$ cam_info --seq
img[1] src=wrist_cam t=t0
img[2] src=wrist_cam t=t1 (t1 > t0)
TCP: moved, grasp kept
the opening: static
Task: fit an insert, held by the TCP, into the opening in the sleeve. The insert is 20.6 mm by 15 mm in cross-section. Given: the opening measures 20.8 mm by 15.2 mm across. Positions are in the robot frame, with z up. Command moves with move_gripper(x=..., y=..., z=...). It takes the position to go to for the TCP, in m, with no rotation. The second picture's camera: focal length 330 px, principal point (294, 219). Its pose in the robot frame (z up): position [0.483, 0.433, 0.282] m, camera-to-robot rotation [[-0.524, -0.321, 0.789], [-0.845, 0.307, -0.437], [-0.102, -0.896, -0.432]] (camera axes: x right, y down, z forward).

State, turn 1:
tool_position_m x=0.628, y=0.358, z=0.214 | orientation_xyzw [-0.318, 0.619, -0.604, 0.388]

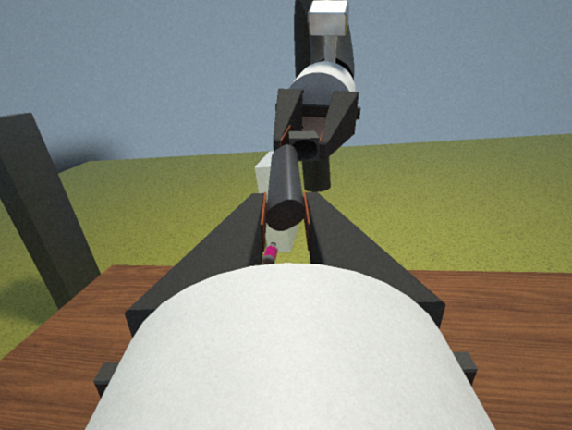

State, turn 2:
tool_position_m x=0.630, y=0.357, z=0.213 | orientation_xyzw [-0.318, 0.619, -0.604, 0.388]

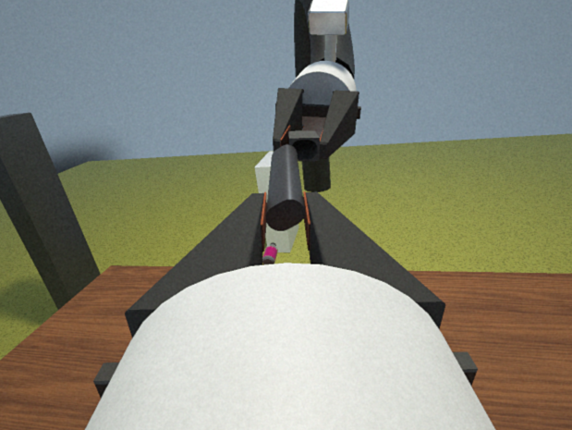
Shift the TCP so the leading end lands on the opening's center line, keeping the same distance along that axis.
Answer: move_gripper(x=0.622, y=0.343, z=0.216)
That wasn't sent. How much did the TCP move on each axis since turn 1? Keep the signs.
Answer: x=0.002, y=-0.001, z=-0.001
